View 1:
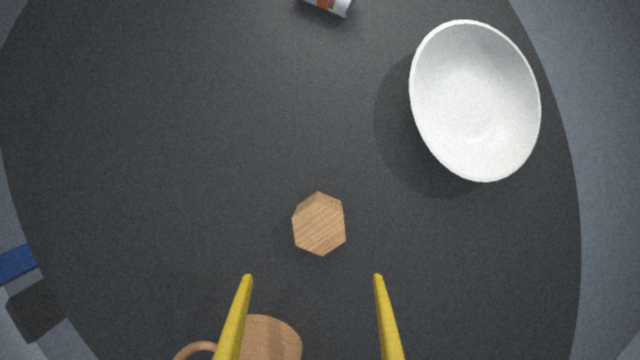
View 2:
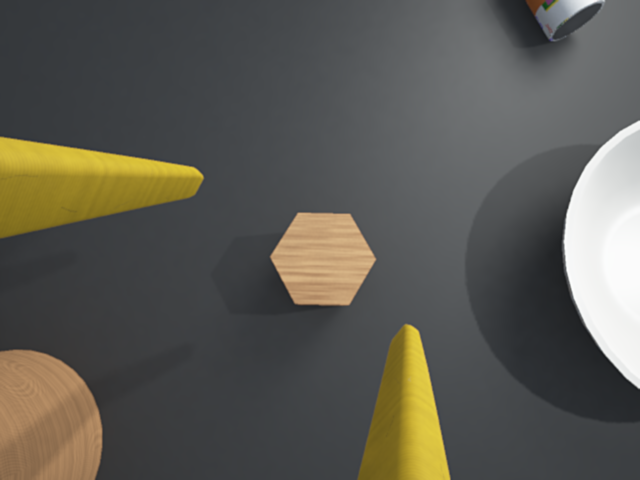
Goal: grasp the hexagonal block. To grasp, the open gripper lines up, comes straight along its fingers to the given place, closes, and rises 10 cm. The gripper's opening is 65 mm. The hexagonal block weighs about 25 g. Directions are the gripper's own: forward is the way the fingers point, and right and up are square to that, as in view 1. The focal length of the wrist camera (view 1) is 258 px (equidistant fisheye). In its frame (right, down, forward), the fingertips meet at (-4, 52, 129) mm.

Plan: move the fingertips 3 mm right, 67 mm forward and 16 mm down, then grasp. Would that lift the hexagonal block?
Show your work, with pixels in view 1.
Open fingertips: (277, 218) and (362, 217)
Their height above the table: 21 mm
Way in: clear.
The fingers overlap it by 19 mm from their tips.
Width at the pads: 36 mm
Once gripped, the pads press on it about 5° from head-on.
Weight: about 25 g
Center of mass: (319, 221)
The pads can hold that.
Answer: Yes.

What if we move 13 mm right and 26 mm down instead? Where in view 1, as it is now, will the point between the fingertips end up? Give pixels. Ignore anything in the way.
(335, 302)

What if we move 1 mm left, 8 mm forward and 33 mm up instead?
(305, 223)
